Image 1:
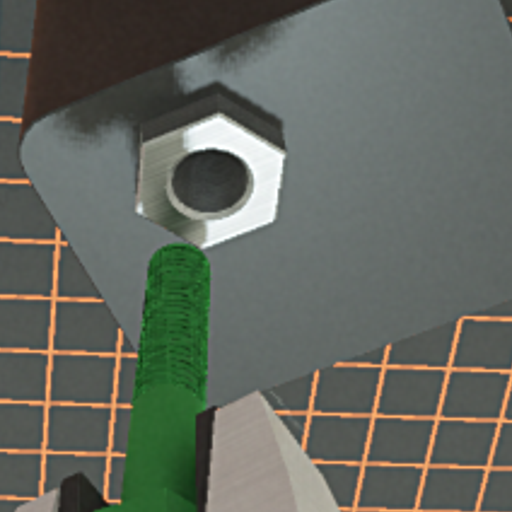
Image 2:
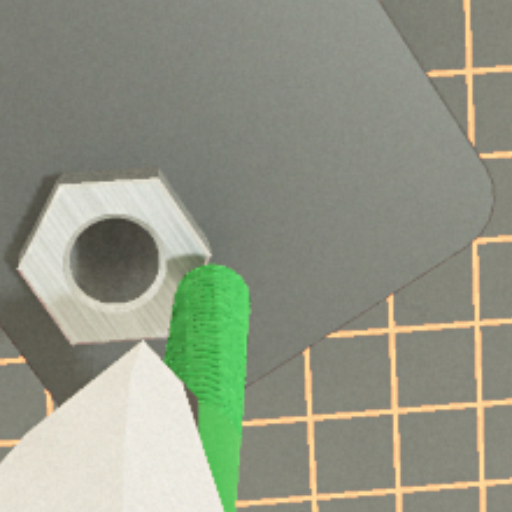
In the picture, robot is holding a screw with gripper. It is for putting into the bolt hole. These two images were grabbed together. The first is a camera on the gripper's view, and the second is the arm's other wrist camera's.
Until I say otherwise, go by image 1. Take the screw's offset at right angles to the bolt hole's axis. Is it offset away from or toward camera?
Away
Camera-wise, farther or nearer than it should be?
Farther
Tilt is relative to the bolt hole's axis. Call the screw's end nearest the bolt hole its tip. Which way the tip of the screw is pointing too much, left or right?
It points too much to the right.
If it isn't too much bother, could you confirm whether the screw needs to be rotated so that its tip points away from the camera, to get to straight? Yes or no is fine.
No
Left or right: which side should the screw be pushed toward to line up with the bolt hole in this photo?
right
